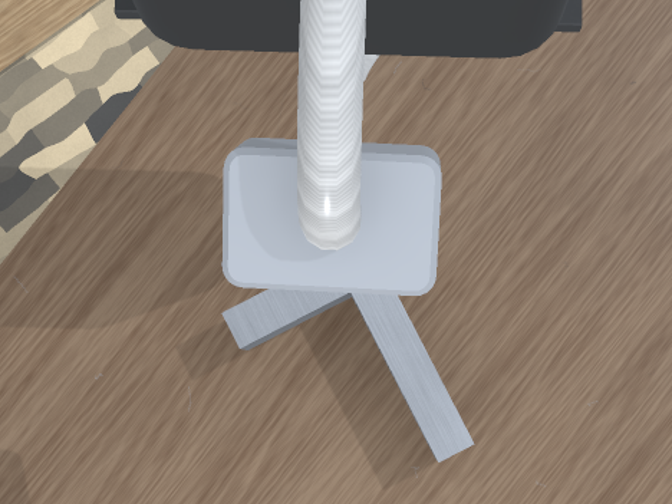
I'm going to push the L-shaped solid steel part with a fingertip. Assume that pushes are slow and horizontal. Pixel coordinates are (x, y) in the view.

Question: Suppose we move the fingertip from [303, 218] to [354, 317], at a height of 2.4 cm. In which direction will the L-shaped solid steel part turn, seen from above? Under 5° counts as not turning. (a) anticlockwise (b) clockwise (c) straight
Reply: c
